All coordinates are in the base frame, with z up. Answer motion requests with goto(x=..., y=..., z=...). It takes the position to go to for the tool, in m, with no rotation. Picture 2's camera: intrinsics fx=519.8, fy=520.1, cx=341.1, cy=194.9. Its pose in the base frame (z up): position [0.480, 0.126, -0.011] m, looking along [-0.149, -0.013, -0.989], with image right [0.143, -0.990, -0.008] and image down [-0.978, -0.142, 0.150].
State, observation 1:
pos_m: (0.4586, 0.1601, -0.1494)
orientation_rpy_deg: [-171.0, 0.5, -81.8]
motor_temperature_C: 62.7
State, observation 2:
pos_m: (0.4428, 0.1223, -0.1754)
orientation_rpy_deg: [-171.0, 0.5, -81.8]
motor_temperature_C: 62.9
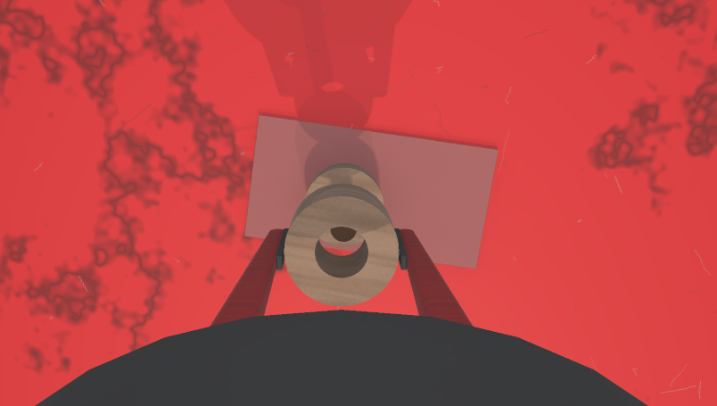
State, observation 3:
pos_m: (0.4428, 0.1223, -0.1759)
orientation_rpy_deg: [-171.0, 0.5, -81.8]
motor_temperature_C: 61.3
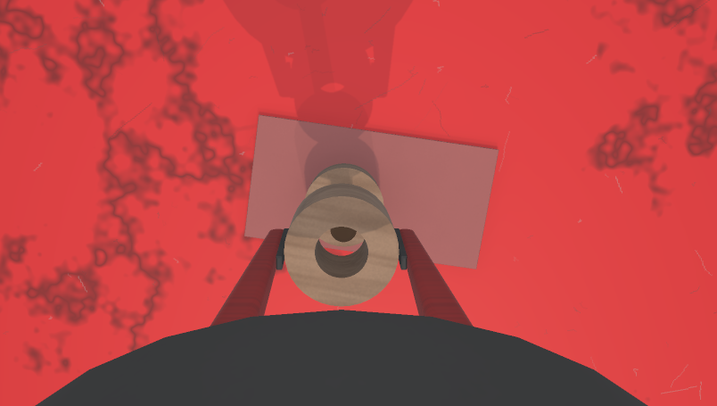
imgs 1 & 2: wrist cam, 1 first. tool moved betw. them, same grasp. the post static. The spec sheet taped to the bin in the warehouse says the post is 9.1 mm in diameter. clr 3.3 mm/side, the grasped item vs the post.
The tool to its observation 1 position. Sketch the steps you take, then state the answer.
Now at (0.4428, 0.1223, -0.1759)
Move by (0.0158, 0.0378, 0.0265)
x: 0.4428 + 0.0158 = 0.4586
y: 0.1223 + 0.0378 = 0.1601
z: -0.1759 + 0.0265 = -0.1494
So: goto(x=0.4586, y=0.1601, z=-0.1494)

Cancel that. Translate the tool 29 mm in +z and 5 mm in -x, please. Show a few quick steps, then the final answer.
Now at (0.4428, 0.1223, -0.1759)
Move by (-0.0050, 0.0000, 0.0290)
x: 0.4428 - 0.0050 = 0.4378
y: 0.1223 + 0.0000 = 0.1223
z: -0.1759 + 0.0290 = -0.1469
So: goto(x=0.4378, y=0.1223, z=-0.1469)

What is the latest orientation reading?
[-171.0, 0.5, -81.8]
